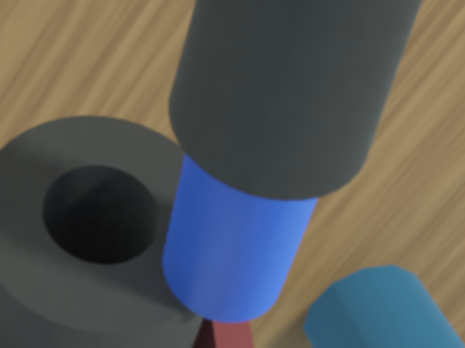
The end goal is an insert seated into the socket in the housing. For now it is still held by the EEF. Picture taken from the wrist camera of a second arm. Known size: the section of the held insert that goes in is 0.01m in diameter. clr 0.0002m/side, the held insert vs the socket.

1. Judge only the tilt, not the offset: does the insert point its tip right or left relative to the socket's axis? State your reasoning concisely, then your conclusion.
Tip at (220, 269)
20 mm back along its center line: (268, 114)
If it were straight, that would be at (278, 112)
The difference has a component of 9.7 px left
At about 14.89 px/mm, that's 9.7 / 14.89 = 0.7 mm
Its back end leans asin(0.7 / 20) = 2° that way, so its tip points right
Answer: right
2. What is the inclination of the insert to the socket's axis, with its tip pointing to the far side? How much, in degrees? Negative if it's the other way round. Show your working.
If it were straight, the insert would be seen about 35° from end-on
It's seen about 33° from end-on
Its back end leans 35 - 33 = 2° to the near side, so its tip points to the far side
Answer: 2
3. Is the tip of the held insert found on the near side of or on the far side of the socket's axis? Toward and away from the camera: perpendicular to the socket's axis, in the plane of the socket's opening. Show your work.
Tip at (220, 269), socket at (100, 212)
Gap along the axis ≈ 0.3 mm
Pushed straight in, it lands at (220, 272)
Its miss has a component of 20.4 px to the near side
Scale that way ≈ 9.75 px/mm
Offset = 20.4 / 9.75 = 2.1 mm
Answer: near side
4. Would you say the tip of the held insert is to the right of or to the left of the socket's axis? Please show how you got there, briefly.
Tip at (220, 269), socket at (100, 212)
Gap along the axis ≈ 0.3 mm
Pushed straight in, it lands at (220, 272)
Its miss has a component of 130.6 px right
Scale that way ≈ 11.79 px/mm
Offset = 130.6 / 11.79 = 11.1 mm
Answer: right
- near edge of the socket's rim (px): (84, 261)
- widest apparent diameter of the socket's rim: 118 px
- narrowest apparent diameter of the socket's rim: 98 px
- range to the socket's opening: 8.1 cm
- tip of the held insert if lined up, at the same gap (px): (101, 210)
